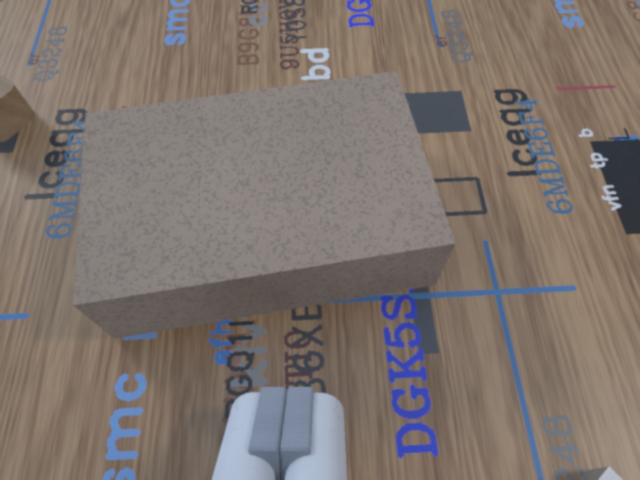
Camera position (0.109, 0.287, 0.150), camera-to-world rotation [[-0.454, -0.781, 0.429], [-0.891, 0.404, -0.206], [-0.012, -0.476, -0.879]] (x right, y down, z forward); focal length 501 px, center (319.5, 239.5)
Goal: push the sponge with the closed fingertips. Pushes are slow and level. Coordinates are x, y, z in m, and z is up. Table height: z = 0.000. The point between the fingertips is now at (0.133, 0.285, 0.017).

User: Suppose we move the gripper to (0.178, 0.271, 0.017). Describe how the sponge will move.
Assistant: It slides along with almost no turn.

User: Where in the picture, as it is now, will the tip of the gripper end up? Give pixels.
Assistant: (267, 248)

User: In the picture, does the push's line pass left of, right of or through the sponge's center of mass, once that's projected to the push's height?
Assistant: Through it

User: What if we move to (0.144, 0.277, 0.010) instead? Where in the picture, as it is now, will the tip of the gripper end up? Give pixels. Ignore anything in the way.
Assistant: (299, 366)
